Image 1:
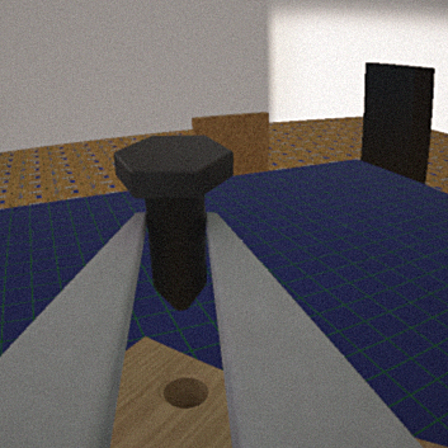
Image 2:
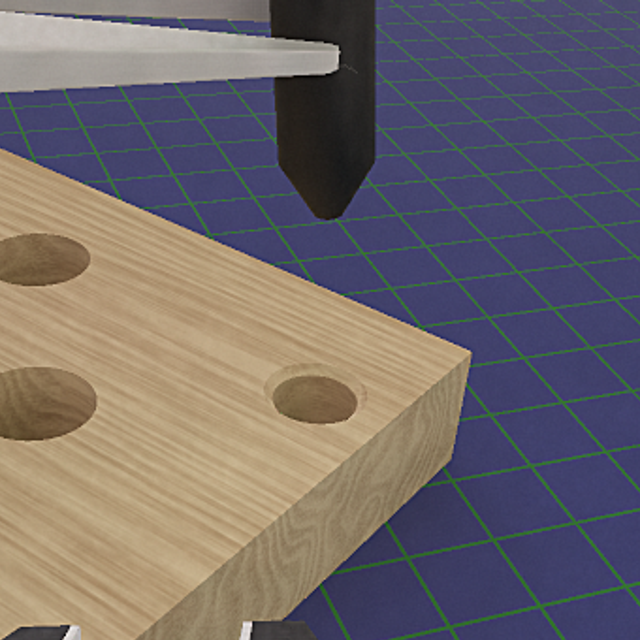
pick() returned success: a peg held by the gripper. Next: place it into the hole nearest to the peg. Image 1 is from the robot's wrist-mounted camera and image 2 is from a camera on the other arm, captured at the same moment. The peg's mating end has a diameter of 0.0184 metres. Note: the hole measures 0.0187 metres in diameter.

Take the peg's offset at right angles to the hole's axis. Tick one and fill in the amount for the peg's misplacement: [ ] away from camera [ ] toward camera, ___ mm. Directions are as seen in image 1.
Toward camera, 1.0 mm
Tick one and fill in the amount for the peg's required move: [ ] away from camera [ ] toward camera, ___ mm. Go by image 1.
Away from camera, 1.0 mm
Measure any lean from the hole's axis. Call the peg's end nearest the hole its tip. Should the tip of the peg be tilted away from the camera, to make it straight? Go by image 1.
No
